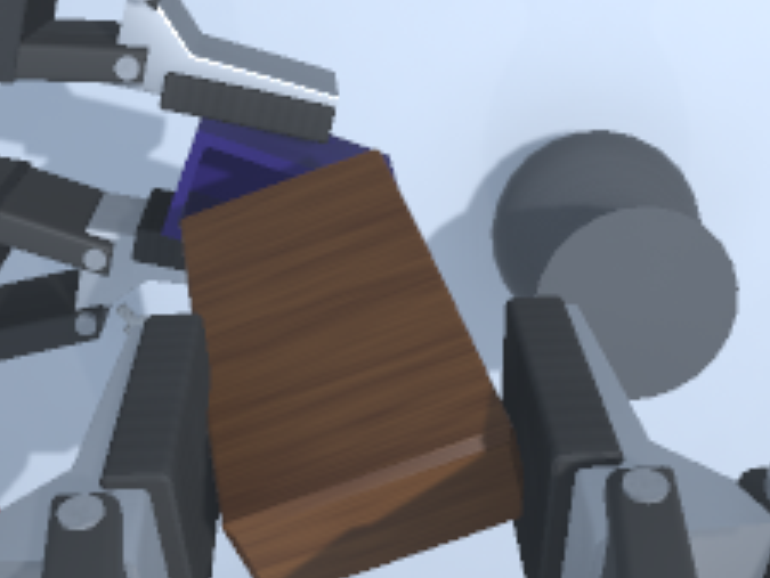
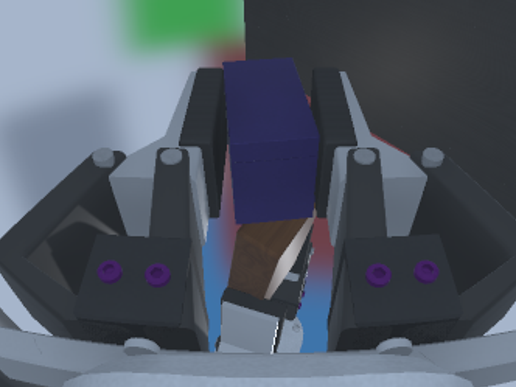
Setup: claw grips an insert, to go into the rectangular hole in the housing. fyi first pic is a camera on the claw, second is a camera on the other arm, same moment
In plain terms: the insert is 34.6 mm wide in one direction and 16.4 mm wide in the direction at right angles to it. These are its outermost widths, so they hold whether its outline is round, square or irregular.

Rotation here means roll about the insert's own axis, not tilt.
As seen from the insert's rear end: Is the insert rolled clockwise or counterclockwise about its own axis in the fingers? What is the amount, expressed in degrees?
Counterclockwise, 13 deg
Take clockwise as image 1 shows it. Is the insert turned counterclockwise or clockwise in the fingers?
Counterclockwise
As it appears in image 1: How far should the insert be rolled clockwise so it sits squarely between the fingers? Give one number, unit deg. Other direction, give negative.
+13
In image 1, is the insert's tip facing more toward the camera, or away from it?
Away
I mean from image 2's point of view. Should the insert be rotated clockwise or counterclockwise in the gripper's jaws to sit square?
Counterclockwise
